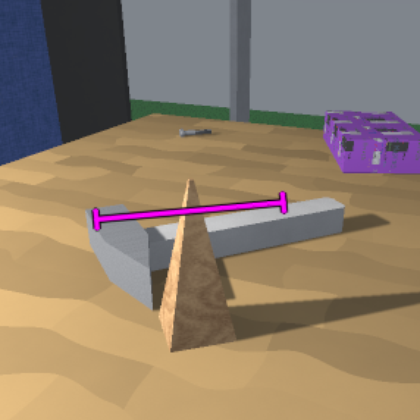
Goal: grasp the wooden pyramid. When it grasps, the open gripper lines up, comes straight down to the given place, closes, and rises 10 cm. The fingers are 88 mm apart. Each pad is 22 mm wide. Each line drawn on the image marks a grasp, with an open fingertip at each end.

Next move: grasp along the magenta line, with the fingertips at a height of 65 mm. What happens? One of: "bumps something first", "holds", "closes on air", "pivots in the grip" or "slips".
holds
